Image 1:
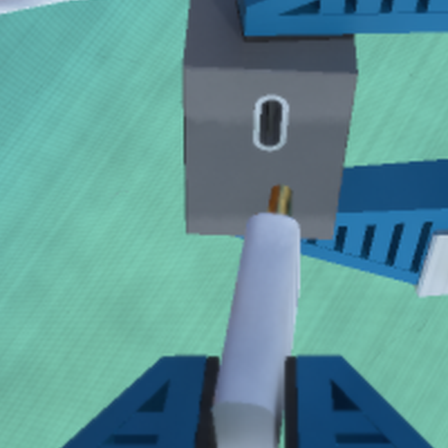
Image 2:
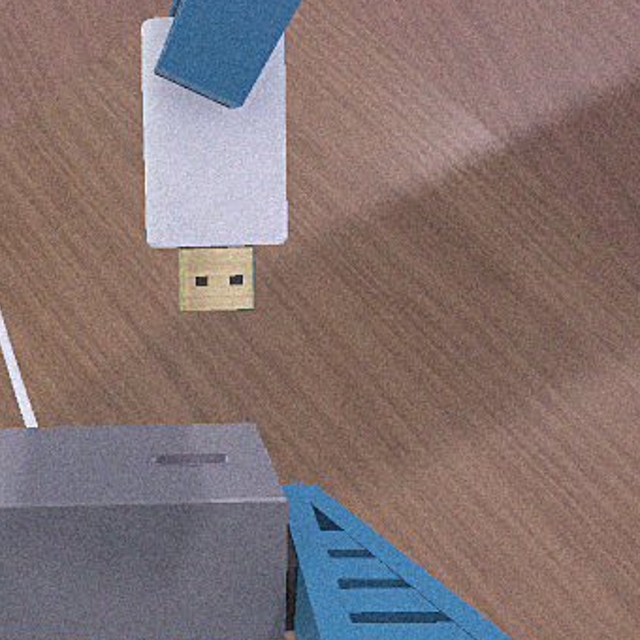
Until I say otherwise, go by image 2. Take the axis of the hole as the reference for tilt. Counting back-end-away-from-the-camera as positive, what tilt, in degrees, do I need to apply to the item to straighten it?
-7 degrees
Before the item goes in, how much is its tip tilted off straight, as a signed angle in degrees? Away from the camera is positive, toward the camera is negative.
-7°
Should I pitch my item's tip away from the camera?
Yes.
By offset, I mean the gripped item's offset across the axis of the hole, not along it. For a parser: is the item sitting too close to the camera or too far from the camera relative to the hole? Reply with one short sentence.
It is too close to the camera.
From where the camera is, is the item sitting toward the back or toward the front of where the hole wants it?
front
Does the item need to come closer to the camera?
No.
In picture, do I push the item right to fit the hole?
No
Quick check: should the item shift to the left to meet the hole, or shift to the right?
It should shift to the left.
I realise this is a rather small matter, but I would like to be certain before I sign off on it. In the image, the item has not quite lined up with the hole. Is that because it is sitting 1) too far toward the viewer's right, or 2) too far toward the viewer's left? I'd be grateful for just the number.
1
